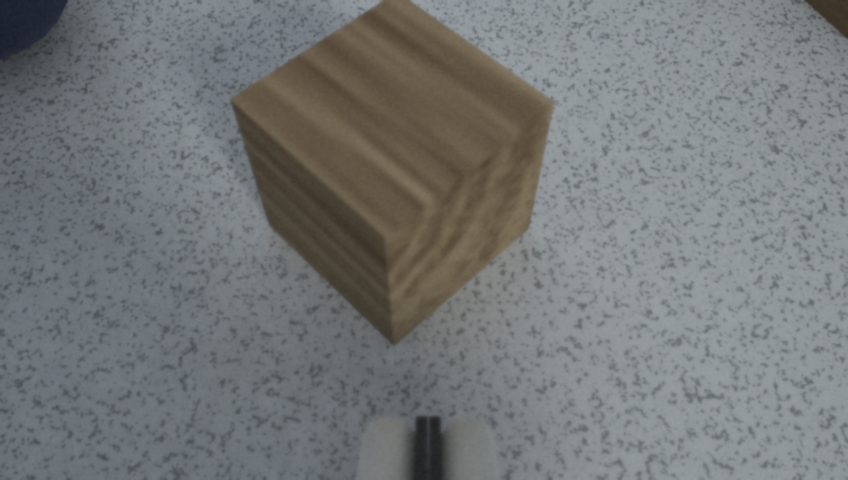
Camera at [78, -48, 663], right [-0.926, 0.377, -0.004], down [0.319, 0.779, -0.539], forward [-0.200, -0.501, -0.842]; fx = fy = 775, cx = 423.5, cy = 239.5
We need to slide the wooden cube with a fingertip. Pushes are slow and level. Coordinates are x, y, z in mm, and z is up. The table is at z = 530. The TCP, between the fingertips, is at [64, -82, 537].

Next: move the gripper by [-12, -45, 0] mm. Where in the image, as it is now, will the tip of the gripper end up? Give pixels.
[398, 225]

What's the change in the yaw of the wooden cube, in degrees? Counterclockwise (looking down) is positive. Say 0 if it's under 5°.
-11

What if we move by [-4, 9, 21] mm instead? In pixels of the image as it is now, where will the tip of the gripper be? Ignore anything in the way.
[479, 465]
